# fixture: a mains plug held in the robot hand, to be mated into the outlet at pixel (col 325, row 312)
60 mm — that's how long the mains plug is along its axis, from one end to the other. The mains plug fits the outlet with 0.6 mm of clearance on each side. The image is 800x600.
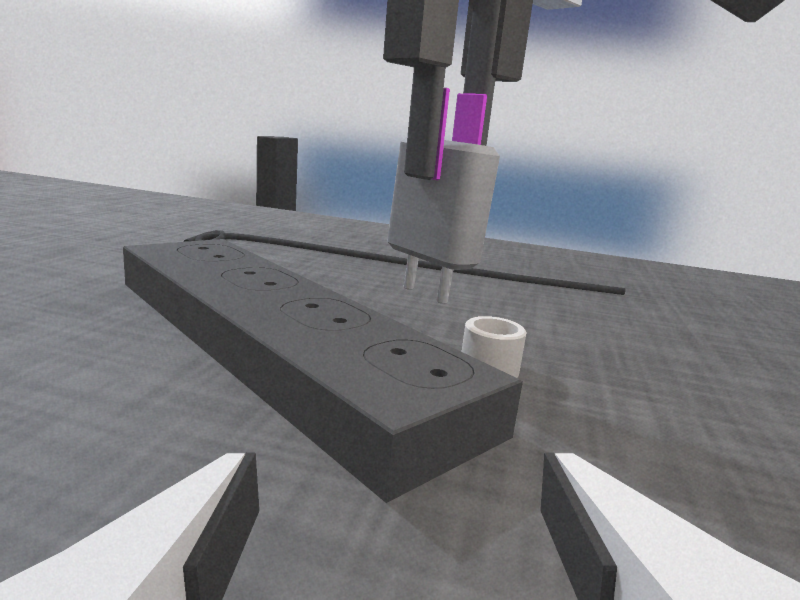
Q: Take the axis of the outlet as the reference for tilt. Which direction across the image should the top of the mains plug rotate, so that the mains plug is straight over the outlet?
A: Left

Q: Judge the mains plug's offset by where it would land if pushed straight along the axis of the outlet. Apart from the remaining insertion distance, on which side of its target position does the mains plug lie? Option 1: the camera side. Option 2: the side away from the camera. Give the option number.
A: 2

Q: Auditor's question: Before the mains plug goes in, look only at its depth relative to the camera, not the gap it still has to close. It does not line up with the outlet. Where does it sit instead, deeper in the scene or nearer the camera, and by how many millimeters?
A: Deeper in the scene, 4.6 mm

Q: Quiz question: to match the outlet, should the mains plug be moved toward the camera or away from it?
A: Toward it

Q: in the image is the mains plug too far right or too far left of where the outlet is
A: too far right

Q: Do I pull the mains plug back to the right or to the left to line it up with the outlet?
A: left

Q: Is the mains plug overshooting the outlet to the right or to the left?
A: right
